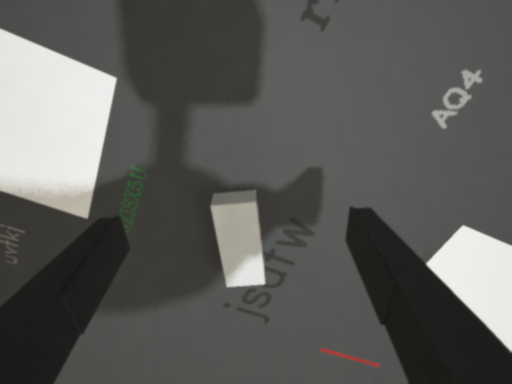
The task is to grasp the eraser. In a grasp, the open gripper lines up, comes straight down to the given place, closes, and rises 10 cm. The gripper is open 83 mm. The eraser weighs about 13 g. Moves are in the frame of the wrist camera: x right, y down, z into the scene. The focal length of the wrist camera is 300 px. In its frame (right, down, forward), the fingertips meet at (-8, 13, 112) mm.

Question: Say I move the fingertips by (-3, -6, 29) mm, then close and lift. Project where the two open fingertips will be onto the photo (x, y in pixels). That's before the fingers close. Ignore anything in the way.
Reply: (145, 210) and (321, 204)

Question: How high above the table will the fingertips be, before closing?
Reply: 21 mm

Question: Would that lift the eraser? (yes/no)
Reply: no
